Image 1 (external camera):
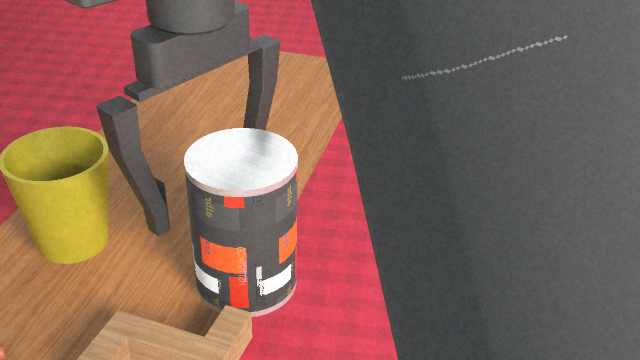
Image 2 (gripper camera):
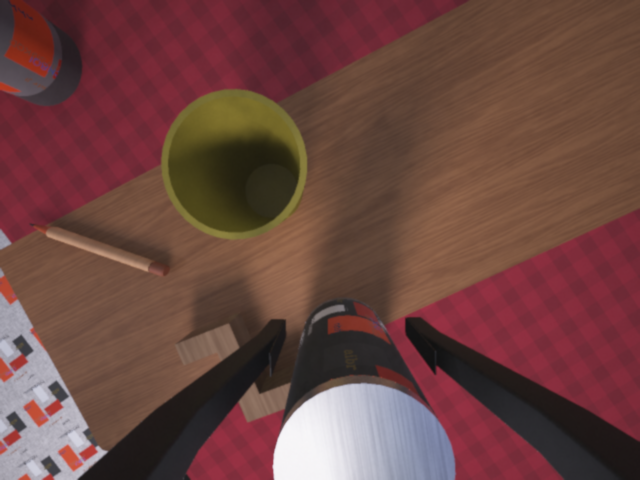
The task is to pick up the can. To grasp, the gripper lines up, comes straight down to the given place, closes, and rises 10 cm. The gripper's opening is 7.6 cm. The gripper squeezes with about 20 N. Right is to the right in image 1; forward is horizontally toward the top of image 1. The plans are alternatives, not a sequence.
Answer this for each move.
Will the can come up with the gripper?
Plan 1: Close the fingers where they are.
No.
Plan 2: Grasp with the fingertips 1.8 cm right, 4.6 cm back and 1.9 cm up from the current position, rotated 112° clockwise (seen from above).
No.
